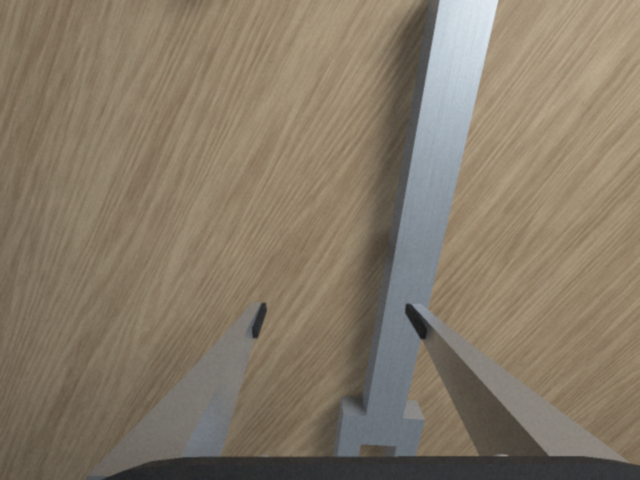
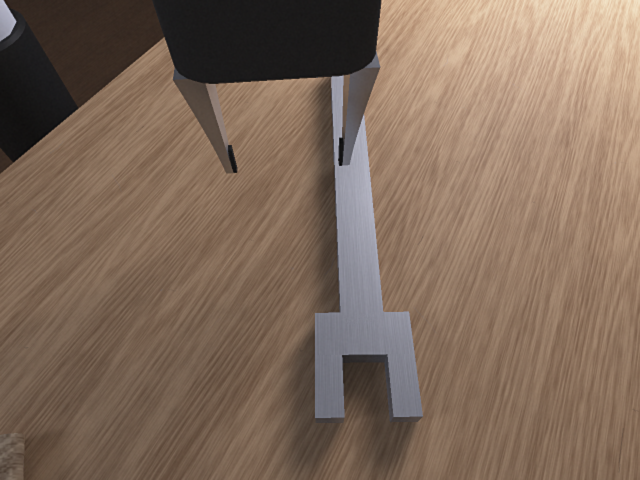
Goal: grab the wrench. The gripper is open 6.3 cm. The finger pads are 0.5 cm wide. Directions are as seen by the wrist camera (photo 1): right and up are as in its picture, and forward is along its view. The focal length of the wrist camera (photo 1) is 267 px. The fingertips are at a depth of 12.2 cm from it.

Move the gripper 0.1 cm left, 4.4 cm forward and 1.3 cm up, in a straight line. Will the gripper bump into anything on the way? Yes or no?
Yes
